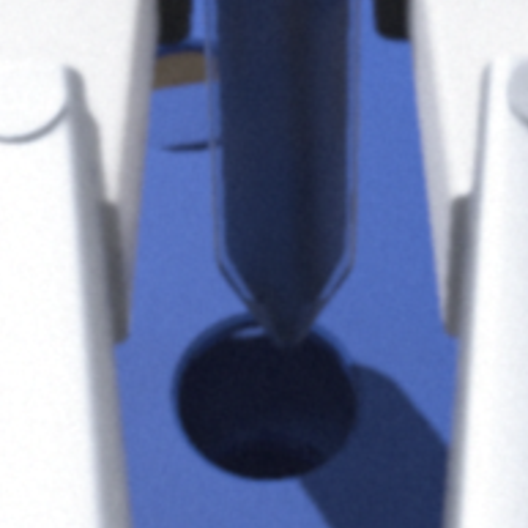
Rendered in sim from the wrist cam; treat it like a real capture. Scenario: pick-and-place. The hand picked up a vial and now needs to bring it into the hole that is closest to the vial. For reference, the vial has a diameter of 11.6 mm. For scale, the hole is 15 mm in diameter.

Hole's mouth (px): [267, 392]
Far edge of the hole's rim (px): [271, 314]
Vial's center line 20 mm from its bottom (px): [284, 161]
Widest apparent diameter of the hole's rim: 181 px
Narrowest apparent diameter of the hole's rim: 162 px
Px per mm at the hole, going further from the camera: 10.9
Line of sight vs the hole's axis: 36.4 degrees
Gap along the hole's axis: 2 mm
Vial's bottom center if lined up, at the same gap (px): [267, 379]
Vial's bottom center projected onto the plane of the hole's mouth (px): [286, 345]
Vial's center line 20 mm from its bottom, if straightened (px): [295, 160]

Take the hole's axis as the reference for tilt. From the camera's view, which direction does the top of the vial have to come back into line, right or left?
Right

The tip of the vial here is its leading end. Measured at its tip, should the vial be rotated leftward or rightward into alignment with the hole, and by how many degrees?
Leftward, 2.5°

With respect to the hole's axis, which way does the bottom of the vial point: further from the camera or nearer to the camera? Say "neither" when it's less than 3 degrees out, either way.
neither

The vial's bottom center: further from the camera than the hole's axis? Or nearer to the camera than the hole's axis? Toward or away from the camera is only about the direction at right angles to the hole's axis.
Further
